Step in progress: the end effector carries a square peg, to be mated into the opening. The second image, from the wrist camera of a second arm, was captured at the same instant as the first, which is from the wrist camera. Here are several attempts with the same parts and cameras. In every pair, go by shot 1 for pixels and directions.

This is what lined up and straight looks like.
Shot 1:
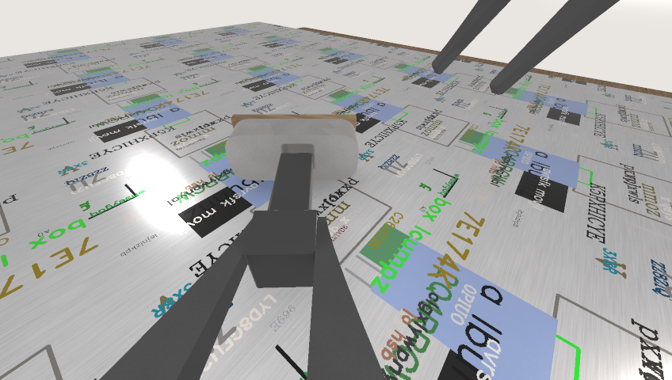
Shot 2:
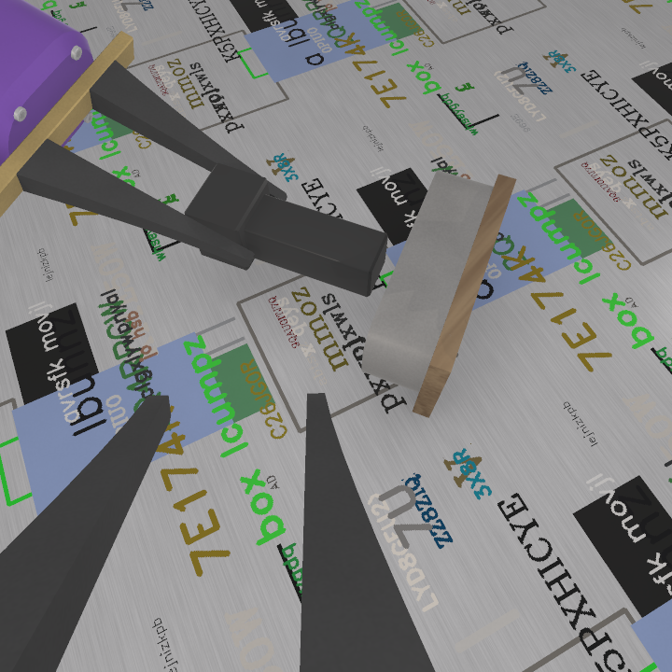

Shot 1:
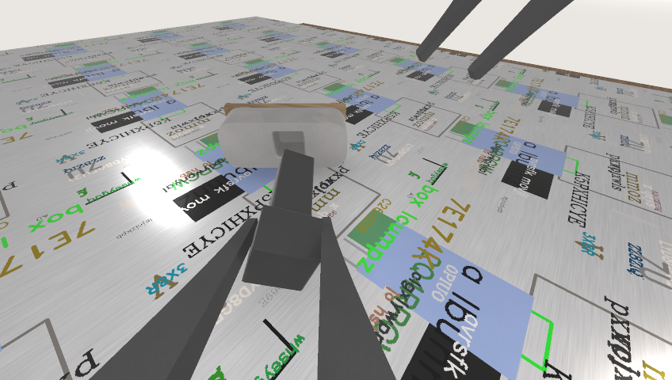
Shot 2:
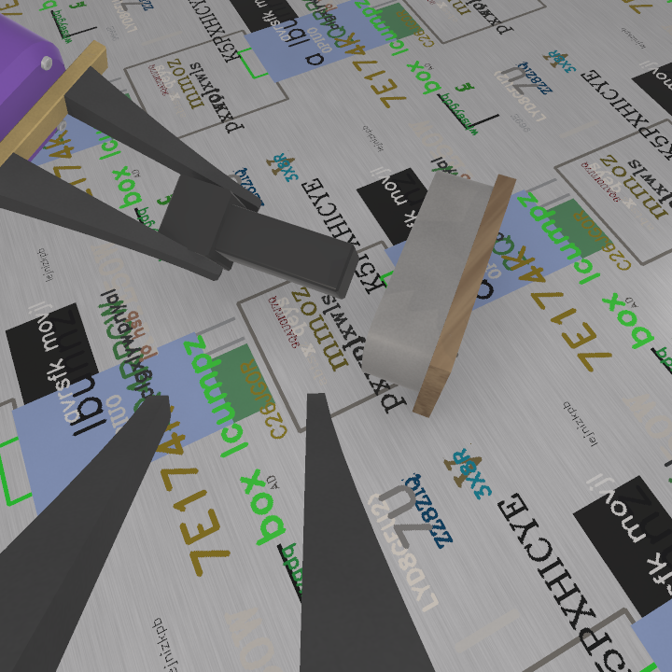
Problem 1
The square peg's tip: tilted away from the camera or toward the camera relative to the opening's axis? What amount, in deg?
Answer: 0 degrees
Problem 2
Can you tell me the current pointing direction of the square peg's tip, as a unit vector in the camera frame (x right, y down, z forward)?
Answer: [-0.03, -0.67, 0.74]

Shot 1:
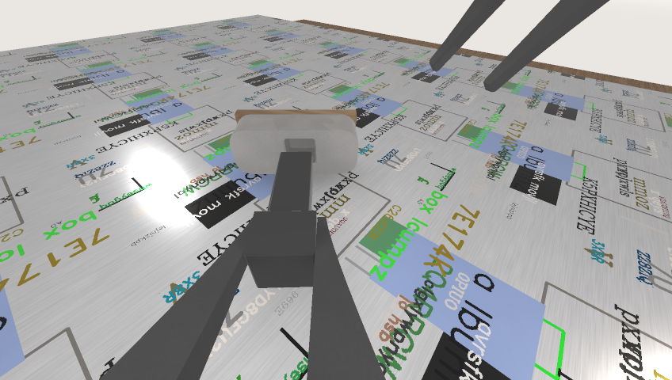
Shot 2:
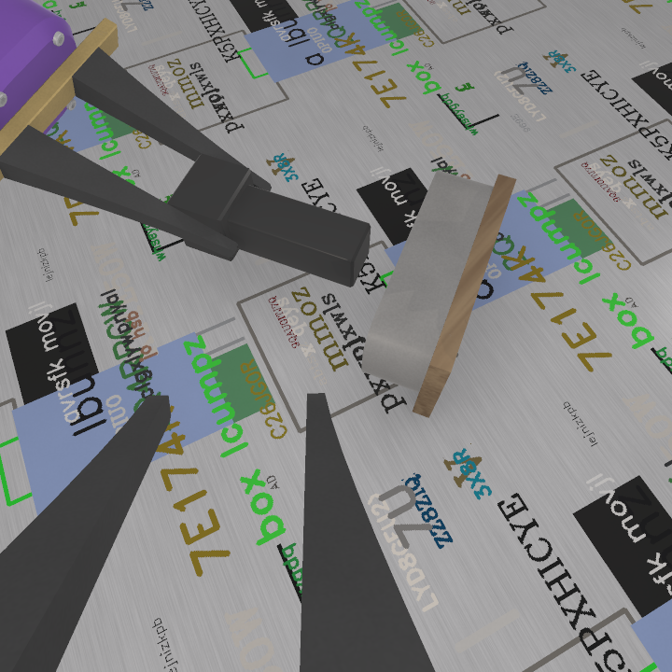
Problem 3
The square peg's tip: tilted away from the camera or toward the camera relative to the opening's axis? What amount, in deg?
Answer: 0 degrees
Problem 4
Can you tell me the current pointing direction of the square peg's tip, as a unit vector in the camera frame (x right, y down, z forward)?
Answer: [-0.03, -0.68, 0.73]
